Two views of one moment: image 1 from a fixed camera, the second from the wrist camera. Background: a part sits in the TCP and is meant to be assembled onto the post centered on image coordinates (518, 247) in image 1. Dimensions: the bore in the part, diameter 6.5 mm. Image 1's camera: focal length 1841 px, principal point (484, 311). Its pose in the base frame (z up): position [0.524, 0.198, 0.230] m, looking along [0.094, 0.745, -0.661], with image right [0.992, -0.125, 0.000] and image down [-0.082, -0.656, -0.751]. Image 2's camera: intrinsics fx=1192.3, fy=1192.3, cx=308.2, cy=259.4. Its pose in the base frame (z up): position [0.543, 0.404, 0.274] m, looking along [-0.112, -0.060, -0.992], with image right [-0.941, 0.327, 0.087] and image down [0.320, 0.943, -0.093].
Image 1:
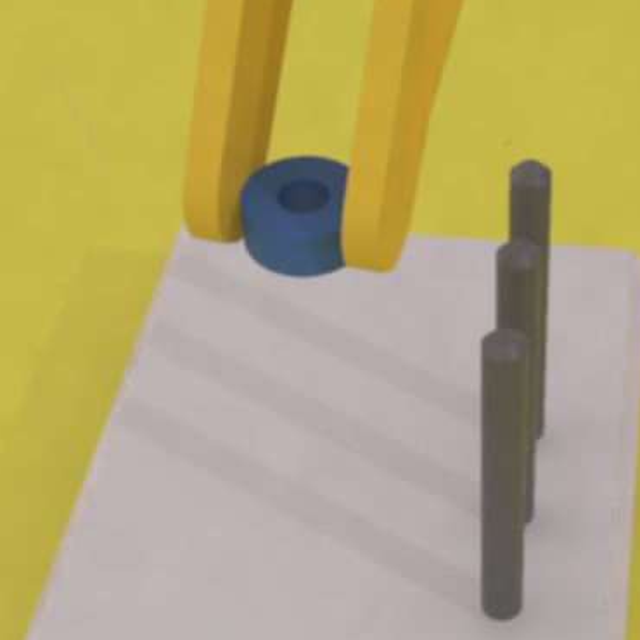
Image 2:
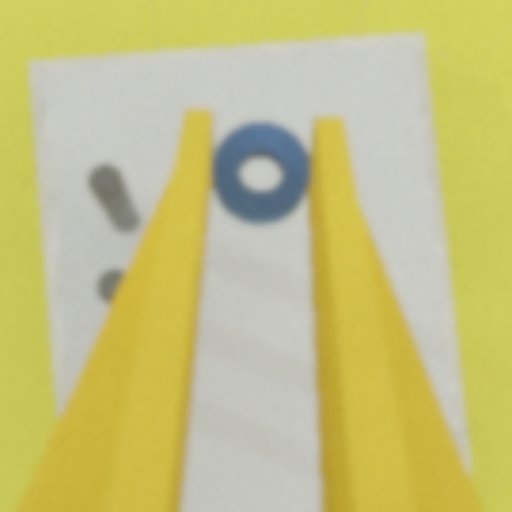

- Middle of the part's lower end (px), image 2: (260, 178)
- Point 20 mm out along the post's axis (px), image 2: (104, 276)
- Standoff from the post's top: 11 mm
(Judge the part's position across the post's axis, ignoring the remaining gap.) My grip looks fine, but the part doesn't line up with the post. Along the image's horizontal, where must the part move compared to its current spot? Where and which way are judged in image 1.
To the right of it.
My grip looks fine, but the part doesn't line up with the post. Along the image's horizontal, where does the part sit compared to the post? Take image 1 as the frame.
To the left of it.
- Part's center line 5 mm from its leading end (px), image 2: (261, 171)
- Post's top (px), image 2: (114, 286)
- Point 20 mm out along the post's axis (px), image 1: (520, 124)
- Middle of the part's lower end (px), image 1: (306, 236)
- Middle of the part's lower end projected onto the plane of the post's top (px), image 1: (311, 303)
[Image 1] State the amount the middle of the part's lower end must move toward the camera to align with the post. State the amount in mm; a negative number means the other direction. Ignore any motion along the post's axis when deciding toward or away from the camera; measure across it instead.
-10
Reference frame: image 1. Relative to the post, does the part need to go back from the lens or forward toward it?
Back from the lens, 10 mm.
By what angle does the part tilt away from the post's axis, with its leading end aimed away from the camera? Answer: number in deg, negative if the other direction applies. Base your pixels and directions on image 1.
3
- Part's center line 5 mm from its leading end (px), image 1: (304, 206)
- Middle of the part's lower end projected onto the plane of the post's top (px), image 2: (257, 188)
